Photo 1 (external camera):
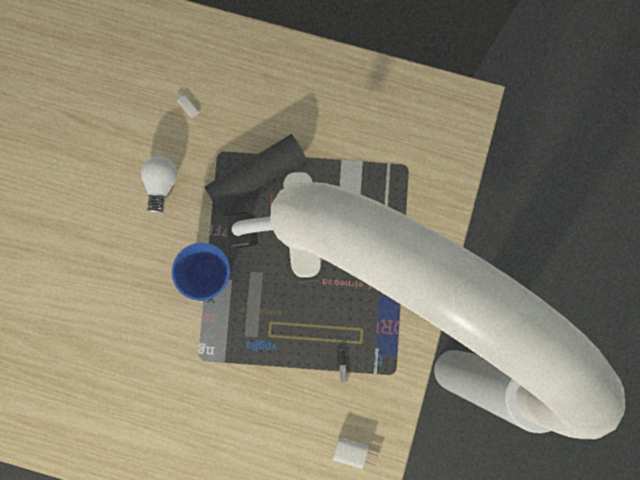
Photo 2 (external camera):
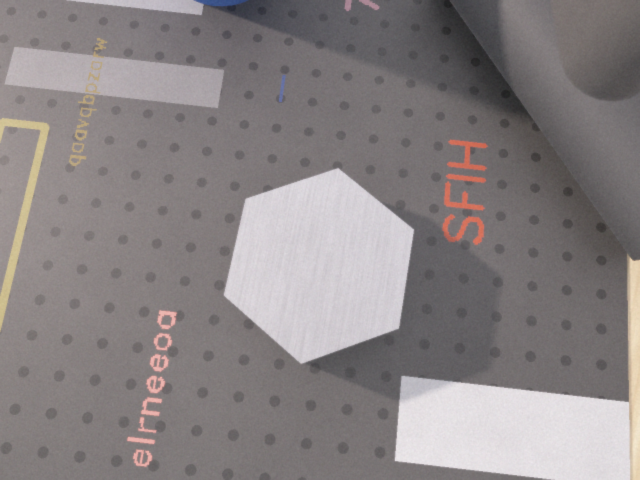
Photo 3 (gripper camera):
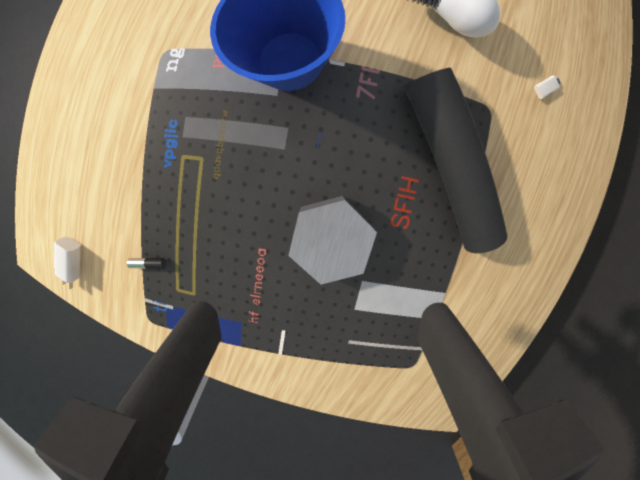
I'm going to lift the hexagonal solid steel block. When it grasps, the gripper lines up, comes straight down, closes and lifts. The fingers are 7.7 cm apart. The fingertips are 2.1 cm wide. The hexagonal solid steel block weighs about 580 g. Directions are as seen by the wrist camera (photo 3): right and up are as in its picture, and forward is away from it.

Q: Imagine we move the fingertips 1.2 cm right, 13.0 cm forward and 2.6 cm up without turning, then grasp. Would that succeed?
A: Yes.

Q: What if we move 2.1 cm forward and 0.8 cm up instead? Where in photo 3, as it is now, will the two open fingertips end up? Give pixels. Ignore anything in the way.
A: (233, 294) and (405, 294)

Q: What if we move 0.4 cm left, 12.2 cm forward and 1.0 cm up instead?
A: (266, 268) and (363, 268)

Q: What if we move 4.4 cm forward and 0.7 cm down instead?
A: (247, 314) and (391, 315)

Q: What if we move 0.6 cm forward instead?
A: (224, 320) and (414, 322)

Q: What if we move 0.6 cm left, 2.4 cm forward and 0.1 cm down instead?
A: (224, 312) and (389, 314)

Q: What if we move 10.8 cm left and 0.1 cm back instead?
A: (46, 300) and (151, 319)

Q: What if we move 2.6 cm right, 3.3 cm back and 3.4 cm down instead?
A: (278, 455) and (503, 431)
